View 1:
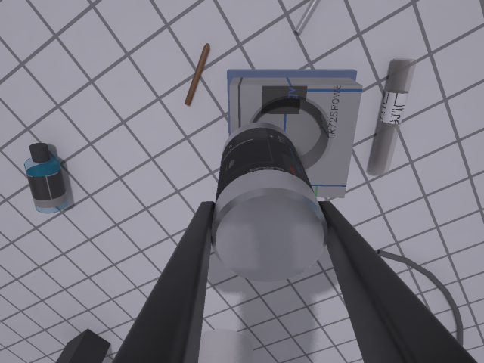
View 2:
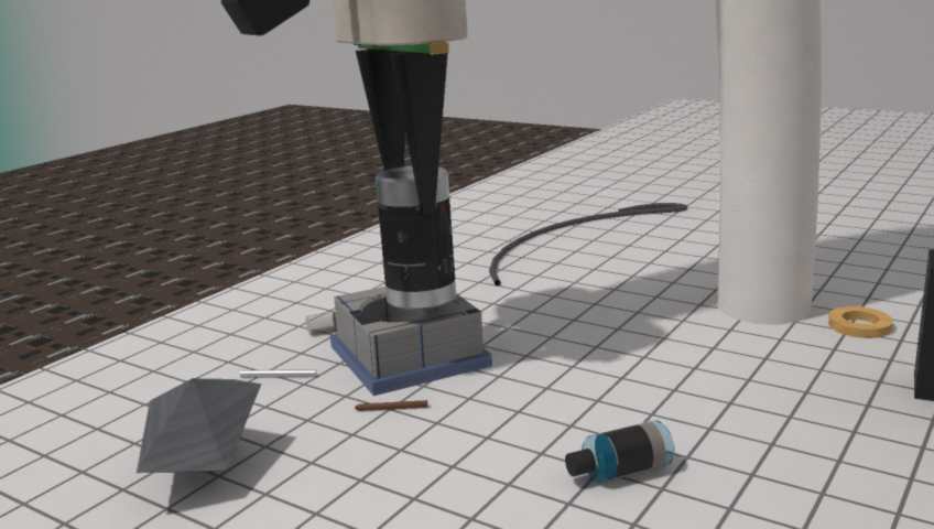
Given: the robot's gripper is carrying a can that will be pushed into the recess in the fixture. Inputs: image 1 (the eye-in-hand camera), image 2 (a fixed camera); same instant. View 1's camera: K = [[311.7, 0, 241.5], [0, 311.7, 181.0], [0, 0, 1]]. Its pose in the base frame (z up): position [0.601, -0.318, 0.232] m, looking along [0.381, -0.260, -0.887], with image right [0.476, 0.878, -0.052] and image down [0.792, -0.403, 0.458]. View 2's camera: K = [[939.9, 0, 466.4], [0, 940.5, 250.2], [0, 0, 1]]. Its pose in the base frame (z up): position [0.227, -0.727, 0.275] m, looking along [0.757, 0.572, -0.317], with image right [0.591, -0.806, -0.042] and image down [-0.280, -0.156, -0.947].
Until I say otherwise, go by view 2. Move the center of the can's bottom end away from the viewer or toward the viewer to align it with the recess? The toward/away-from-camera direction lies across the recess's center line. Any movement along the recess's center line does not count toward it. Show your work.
View 2: leading end at [421, 299], recess at [400, 306]
View 1: leading end at [258, 156], recess at [288, 139]
Let g be the gap along the axis, d the offset away from view 2's camera, and s the offset to the right in view 2
s ≈ 14.6 mm
In view 2 it looks 3.4 mm out along the axis: 0.93 g + 0.37 d = 3.4
In view 1 it looks -20.7 mm across the axis (right is positive): 0.8 d - 0.6 s = -20.7
Solving: g = 9.6 mm, d = -14.9 mm
Answer: Away
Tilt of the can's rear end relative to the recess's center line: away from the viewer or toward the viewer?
Away
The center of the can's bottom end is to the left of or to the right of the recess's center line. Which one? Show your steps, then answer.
Leading end at [421, 299], recess at [400, 306]
Gap along the axis ≈ 9.7 mm
Pushed straight in, it lands at [422, 312]
Its miss has a component of 21.9 px to the right
Scale that way ≈ 1.5 px/mm
Offset = 21.9 / 1.5 = 14.6 mm
Answer: Right
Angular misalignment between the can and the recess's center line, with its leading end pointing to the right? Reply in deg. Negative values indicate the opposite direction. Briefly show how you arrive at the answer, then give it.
Leading end at [421, 299]
50 mm back along its center line: [415, 225]
If it were straight, that would be at [417, 226]
The difference has a component of 1.4 px to the left
At about 1.56 px/mm, that's 1.4 / 1.56 = 0.9 mm
Its rear end leans asin(0.9 / 50) = 1° that way, so its leading end points to the right
Answer: +1
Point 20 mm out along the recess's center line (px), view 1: [291, 150]
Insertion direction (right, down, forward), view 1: [0.05, -0.46, 0.89]
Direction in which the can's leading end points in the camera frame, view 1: [0.00, -0.46, 0.89]
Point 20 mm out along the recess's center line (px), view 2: [398, 278]
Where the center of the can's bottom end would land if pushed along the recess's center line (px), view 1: [258, 151]
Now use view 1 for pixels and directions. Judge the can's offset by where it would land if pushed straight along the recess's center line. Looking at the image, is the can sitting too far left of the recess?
Yes
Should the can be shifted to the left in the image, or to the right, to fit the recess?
It should be shifted to the right.
